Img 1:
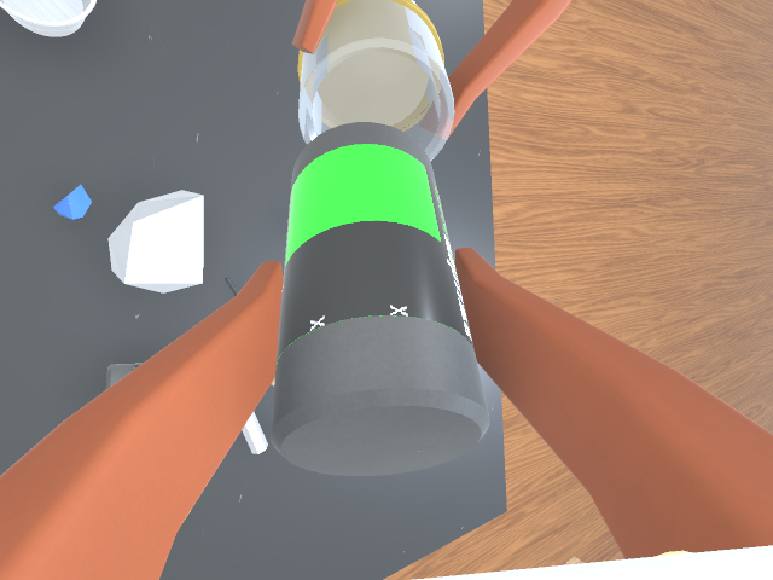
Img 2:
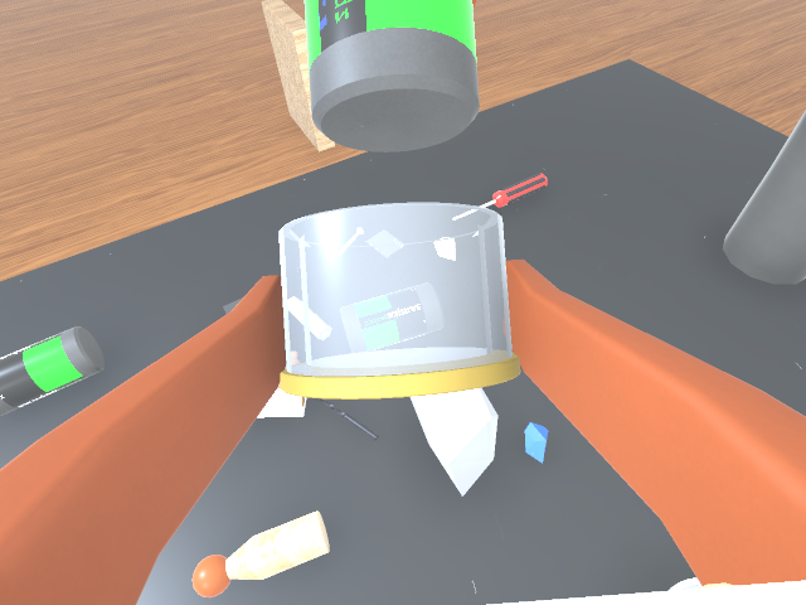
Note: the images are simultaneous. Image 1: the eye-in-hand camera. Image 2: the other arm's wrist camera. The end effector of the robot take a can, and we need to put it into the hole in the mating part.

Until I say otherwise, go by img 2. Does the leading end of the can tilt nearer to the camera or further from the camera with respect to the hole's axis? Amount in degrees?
0.0°
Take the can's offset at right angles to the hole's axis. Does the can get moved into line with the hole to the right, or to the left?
left
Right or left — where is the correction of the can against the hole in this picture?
Left
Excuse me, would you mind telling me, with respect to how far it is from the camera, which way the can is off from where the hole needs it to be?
Too far from the camera
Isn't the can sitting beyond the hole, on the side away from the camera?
Yes
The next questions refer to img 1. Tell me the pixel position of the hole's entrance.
[377, 121]
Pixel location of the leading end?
[363, 181]
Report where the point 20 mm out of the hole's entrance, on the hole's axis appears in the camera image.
[381, 158]
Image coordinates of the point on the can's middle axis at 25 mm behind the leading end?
[367, 243]
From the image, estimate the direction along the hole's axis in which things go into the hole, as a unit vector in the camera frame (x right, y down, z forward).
[-0.08, -0.79, 0.61]
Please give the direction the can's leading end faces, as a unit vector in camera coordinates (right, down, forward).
[-0.08, -0.79, 0.61]
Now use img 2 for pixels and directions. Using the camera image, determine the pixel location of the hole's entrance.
[391, 229]
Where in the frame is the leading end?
[396, 125]
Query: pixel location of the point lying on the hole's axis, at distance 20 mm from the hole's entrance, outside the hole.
[385, 144]
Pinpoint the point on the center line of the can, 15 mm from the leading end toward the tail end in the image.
[392, 65]
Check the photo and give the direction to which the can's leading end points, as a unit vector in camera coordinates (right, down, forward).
[0.07, 1.00, -0.03]
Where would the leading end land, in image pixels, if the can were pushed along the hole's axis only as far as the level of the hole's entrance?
[403, 233]
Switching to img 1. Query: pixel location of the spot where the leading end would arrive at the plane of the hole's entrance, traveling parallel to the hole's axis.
[359, 130]
